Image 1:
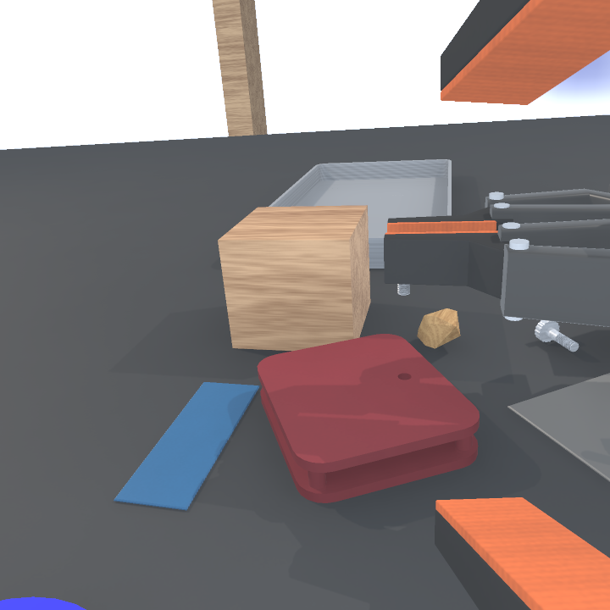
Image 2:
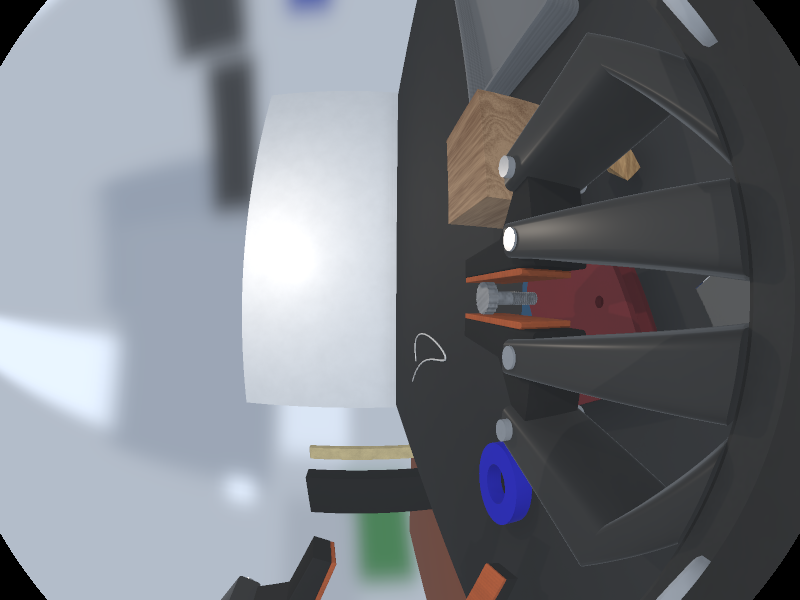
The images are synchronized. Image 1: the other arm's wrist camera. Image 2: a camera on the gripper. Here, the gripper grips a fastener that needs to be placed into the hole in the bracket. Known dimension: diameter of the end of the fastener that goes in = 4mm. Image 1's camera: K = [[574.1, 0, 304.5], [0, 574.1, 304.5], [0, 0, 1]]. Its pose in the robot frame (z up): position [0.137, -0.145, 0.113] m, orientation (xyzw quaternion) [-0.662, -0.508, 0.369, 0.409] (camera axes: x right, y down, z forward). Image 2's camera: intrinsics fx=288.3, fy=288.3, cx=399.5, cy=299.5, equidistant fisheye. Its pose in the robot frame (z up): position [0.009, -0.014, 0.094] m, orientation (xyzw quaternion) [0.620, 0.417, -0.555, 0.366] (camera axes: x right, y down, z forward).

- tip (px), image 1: (403, 293)
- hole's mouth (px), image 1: (404, 376)
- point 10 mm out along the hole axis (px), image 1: (404, 349)
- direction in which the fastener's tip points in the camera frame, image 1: [0.07, 0.92, 0.39]
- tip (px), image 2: (534, 298)
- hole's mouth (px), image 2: (599, 301)
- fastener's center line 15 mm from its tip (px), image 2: (491, 298)
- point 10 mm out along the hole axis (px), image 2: (580, 301)
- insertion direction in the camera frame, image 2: [0.99, 0.01, 0.12]
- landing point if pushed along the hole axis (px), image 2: (599, 299)
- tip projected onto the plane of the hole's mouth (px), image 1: (404, 375)
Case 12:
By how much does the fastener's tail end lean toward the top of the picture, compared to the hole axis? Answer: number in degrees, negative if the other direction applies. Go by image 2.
0
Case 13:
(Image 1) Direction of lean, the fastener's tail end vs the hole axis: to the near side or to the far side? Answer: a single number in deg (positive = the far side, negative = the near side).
0
